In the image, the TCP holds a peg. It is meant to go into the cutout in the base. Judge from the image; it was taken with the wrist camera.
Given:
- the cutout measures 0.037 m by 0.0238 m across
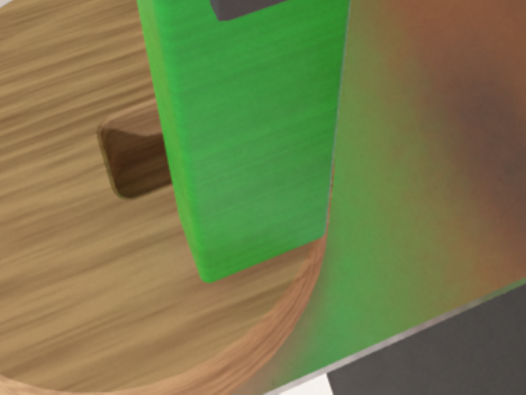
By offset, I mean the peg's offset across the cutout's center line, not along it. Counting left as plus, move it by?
17.7 mm

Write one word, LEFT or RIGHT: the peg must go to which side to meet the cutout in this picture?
LEFT

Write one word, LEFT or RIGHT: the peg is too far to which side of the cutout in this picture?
RIGHT

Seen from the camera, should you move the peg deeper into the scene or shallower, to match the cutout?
Deeper

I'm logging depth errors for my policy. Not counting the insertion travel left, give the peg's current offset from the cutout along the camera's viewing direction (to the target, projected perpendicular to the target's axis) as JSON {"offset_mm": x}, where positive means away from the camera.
{"offset_mm": -27.3}
